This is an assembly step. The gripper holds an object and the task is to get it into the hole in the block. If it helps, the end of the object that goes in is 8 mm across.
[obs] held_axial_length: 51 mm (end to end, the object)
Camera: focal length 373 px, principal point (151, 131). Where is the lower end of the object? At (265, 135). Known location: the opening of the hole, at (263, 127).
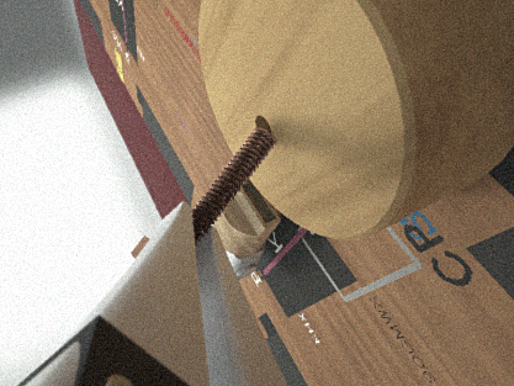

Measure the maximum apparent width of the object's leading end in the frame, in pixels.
26 px
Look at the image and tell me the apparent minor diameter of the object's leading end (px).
9 px
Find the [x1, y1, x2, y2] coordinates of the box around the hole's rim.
[255, 115, 271, 140]
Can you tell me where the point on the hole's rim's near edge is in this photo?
(269, 125)
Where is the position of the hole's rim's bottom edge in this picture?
(268, 140)
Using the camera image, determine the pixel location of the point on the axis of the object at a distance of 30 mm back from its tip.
(204, 215)
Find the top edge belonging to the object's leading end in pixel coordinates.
(255, 127)
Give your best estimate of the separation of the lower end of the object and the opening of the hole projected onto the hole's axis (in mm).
2.3 mm
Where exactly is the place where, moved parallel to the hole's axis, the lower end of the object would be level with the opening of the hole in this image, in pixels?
(272, 132)
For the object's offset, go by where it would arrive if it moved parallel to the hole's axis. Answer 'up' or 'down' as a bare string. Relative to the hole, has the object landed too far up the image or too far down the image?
down
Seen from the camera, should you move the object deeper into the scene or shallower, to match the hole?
Deeper
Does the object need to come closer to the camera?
No.
